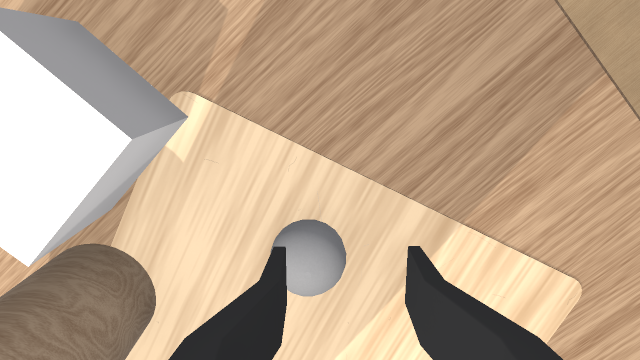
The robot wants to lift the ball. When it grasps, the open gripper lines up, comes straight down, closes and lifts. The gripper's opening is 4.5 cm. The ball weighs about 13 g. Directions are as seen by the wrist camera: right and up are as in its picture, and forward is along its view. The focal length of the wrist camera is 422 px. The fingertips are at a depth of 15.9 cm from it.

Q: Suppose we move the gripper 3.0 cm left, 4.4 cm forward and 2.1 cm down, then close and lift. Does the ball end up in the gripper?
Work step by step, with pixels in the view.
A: Open fingertips: (231, 299) and (325, 299)
Their height above the table: 1.2 cm
Way in: a finger hits the ball at (326, 291).
Answer: No

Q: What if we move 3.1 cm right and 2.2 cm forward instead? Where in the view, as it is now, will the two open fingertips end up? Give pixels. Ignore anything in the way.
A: (362, 264) and (468, 263)

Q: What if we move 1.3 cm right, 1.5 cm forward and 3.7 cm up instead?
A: (320, 176) and (429, 176)

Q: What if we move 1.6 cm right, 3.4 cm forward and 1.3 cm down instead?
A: (327, 286) and (426, 286)

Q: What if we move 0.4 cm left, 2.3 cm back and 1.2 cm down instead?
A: (266, 327) and (406, 327)

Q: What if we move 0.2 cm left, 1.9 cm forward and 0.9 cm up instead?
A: (285, 242) and (392, 242)

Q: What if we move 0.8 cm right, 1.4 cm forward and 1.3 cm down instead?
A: (309, 298) and (419, 298)

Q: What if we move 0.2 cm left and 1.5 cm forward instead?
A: (283, 267) and (393, 267)
